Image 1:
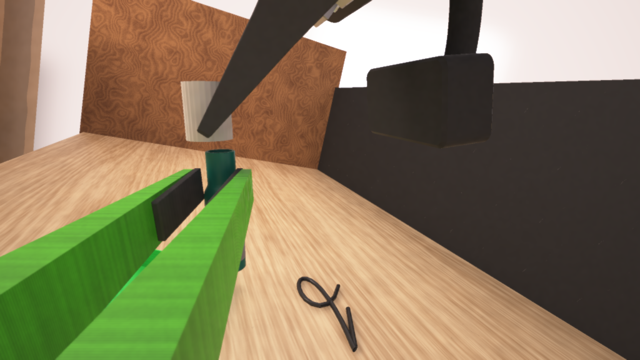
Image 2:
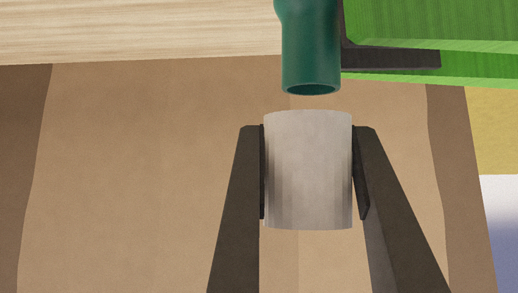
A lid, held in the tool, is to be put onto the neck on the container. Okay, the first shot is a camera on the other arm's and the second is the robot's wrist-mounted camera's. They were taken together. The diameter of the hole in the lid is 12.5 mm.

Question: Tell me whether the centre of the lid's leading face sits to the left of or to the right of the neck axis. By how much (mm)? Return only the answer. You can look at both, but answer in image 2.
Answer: left, 0.7 mm
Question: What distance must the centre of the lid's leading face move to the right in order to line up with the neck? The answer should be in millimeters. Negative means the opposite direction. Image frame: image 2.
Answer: 0.7
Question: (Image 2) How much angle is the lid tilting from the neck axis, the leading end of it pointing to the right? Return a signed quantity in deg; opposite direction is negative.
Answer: 0
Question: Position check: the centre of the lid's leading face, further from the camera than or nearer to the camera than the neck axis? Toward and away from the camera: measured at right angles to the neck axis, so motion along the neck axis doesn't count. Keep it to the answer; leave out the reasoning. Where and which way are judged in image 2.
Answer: further
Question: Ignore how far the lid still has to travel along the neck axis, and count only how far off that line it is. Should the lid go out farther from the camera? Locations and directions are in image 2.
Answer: No
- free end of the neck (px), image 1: (220, 150)
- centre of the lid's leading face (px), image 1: (210, 139)
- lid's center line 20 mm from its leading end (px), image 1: (205, 83)
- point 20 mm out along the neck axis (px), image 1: (216, 95)
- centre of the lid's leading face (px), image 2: (307, 116)
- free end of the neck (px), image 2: (310, 89)
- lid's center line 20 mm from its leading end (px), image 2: (307, 224)
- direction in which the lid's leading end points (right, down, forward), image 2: [0.01, -1.00, 0.09]
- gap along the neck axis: 4.4 mm
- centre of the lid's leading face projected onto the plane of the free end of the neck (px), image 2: (307, 93)
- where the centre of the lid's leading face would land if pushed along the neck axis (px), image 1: (210, 151)
